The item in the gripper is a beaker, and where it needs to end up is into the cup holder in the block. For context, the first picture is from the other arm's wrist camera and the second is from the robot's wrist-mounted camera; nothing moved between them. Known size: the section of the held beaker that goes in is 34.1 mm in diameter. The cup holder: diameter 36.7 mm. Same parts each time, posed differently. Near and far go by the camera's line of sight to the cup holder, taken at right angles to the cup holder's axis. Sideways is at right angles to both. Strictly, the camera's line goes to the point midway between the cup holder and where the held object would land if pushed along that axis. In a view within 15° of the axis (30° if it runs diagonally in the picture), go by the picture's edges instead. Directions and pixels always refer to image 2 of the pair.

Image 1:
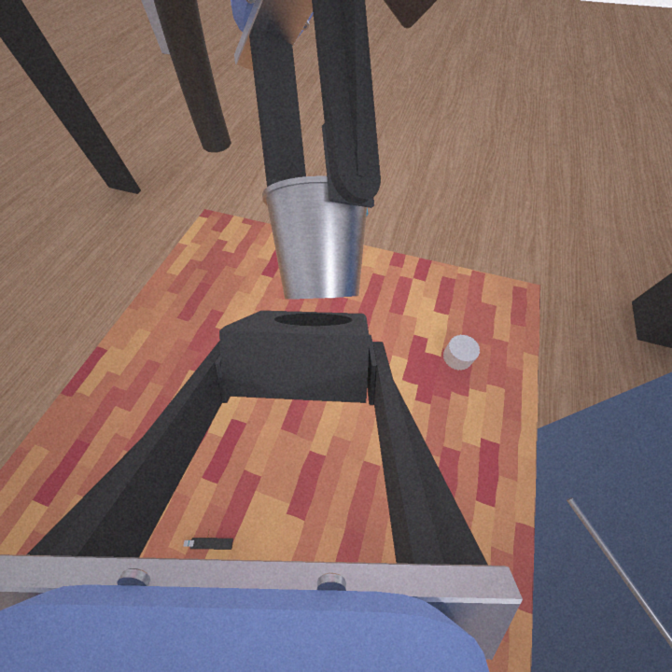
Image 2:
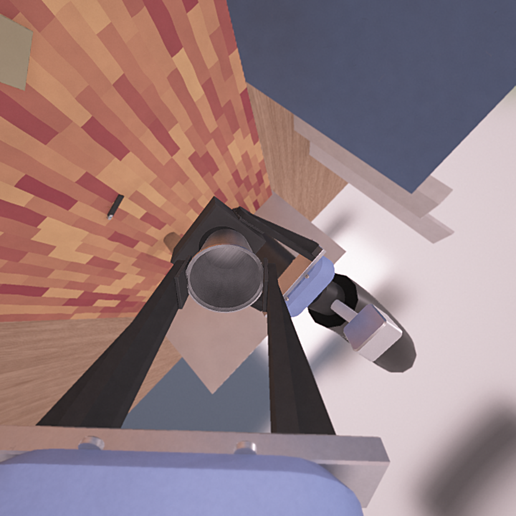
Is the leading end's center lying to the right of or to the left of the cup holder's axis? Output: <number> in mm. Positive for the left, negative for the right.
-3.2

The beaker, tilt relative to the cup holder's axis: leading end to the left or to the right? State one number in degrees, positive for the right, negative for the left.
6
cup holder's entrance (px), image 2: (222, 248)
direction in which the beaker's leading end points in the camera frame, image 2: [-0.10, -0.44, 0.89]
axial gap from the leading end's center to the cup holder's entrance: 10.3 mm

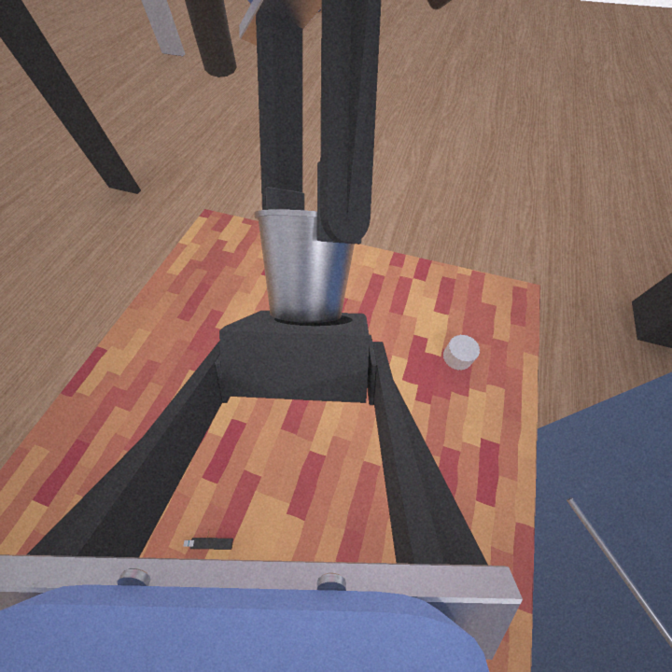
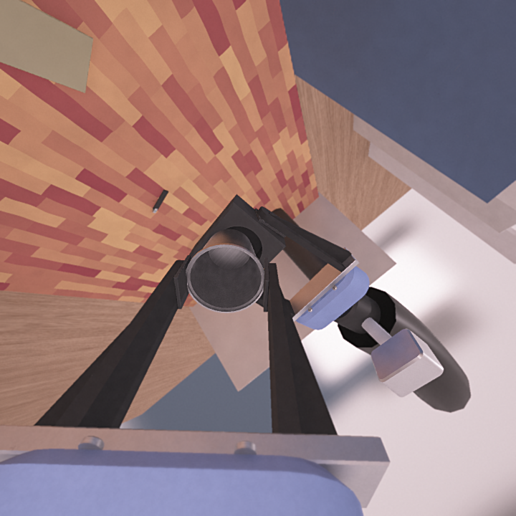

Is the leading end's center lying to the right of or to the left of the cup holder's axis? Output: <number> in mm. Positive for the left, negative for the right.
6.0

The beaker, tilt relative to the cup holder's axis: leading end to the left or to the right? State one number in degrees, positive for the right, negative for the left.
-3
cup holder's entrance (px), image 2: (238, 249)
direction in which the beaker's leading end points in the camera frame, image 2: [-0.05, -0.44, 0.90]
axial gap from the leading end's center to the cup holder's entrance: 1.2 mm

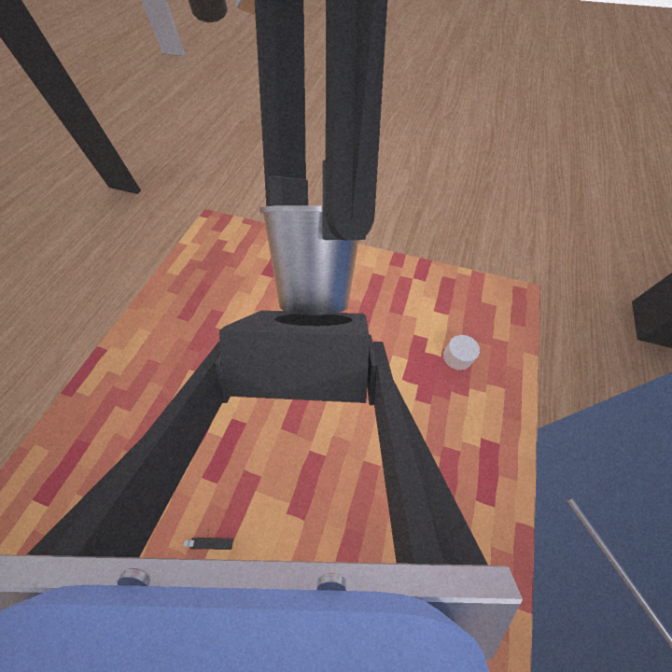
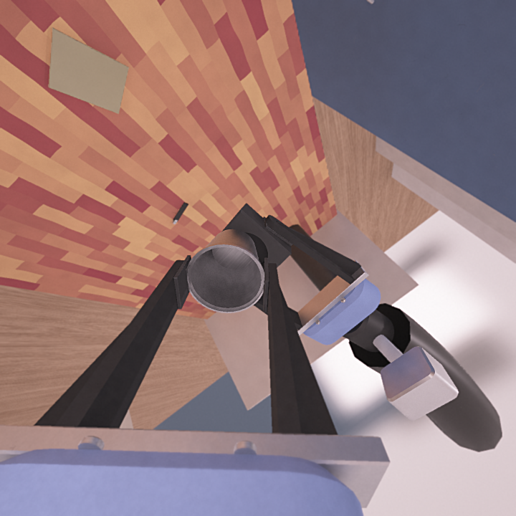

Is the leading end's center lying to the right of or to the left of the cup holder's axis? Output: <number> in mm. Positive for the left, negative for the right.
9.4

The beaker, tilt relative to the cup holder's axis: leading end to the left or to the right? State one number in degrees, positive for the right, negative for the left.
-6
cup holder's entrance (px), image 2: (244, 254)
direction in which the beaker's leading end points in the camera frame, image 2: [0.01, -0.44, 0.90]
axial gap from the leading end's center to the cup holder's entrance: 4.9 mm

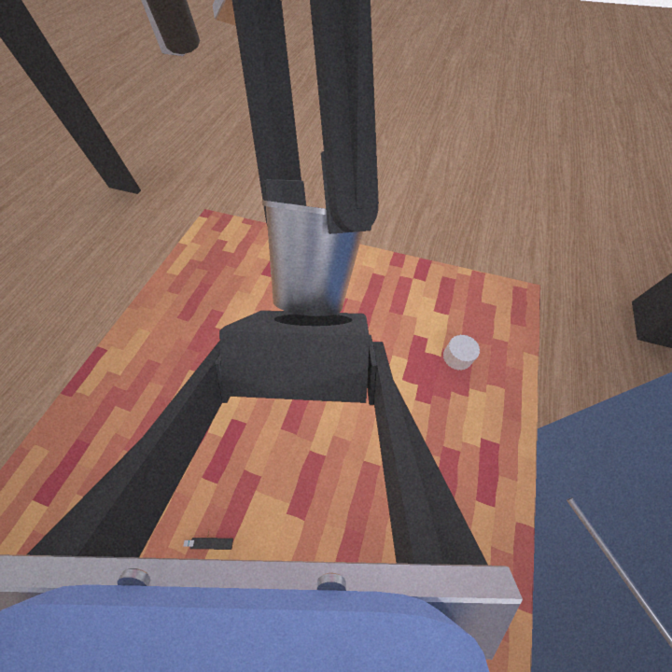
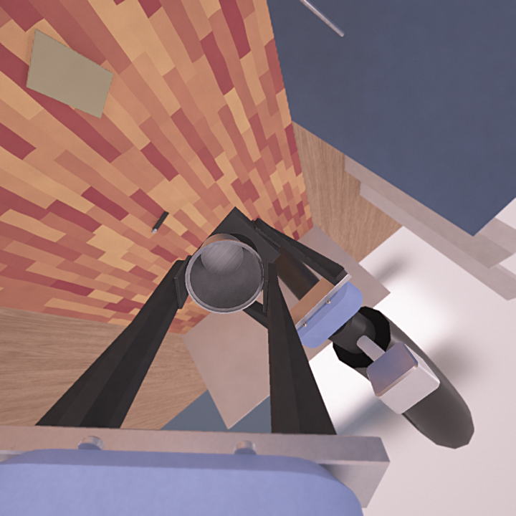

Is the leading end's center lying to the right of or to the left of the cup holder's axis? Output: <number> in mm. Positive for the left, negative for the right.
9.2

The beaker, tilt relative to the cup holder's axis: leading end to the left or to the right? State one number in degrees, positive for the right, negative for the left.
-11
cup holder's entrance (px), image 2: (234, 256)
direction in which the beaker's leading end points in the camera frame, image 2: [-0.19, -0.33, 0.93]
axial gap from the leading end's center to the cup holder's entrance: 5.7 mm
